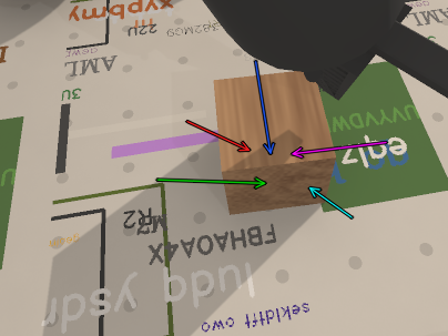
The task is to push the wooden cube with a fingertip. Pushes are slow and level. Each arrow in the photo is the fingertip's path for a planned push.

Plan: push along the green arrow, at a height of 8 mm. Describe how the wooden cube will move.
It slides, and turns counterclockwise by about 30° (seen from above).
